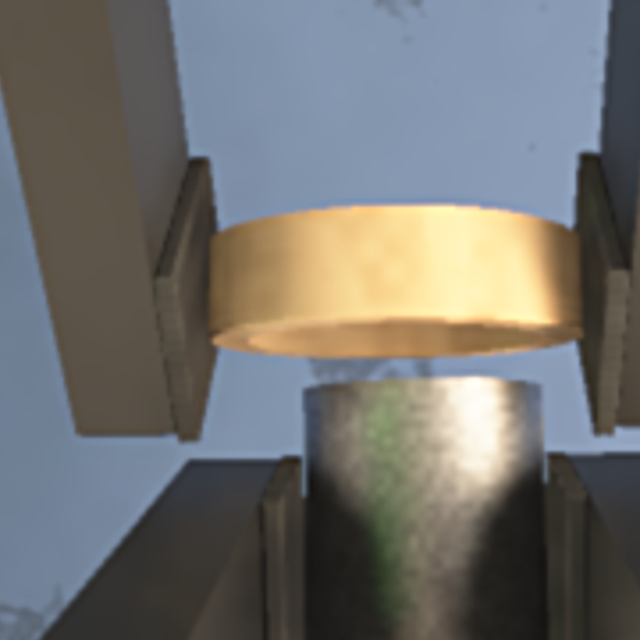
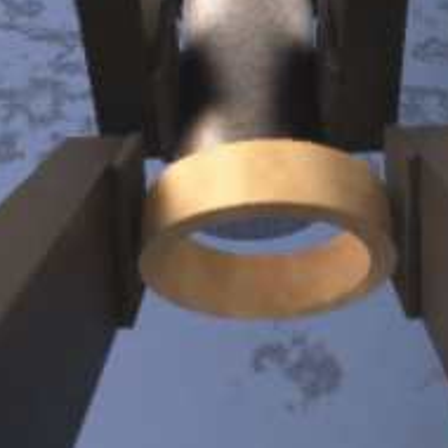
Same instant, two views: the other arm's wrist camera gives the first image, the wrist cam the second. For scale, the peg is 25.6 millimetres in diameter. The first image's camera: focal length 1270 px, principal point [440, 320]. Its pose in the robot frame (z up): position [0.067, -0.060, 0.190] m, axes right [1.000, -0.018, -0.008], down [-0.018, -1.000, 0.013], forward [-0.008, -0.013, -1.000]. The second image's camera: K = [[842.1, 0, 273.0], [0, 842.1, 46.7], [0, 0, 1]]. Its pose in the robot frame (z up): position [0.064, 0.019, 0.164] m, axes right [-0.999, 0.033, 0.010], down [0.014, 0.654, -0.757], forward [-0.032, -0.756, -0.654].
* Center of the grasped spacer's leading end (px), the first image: [397, 341]
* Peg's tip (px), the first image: [422, 388]
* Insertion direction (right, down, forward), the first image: [0.02, 0.99, -0.13]
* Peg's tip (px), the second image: [250, 203]
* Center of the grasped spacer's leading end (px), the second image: [266, 208]
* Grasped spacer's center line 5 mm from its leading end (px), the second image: [267, 237]
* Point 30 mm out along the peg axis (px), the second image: [253, 389]
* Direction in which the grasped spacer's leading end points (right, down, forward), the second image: [-0.03, -0.75, 0.66]
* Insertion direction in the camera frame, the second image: [-0.03, -0.75, 0.66]
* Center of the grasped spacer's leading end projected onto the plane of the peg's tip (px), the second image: [265, 184]
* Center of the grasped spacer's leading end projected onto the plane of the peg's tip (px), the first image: [397, 384]
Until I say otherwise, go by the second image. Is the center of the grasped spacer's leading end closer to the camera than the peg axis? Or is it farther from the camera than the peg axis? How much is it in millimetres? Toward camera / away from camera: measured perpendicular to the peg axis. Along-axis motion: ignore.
5.8 mm closer
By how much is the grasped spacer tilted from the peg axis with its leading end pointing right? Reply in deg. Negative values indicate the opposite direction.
0.0
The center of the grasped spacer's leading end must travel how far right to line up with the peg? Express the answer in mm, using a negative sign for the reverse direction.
-2.5
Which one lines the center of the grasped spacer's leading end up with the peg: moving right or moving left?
Left
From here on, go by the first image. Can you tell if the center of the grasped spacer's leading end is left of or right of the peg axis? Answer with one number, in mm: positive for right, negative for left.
-2.6
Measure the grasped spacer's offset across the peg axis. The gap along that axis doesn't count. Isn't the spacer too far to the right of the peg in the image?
No
